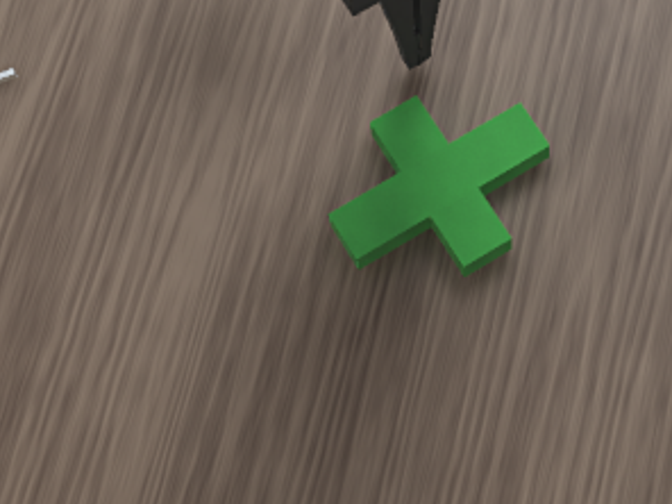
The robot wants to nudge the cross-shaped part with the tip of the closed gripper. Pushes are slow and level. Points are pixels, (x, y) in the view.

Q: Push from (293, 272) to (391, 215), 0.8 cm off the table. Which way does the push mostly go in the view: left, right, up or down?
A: right

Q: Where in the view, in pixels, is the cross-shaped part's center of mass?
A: (440, 185)

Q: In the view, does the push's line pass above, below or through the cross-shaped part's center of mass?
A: Through it

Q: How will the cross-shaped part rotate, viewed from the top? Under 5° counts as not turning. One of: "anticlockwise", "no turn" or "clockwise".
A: no turn
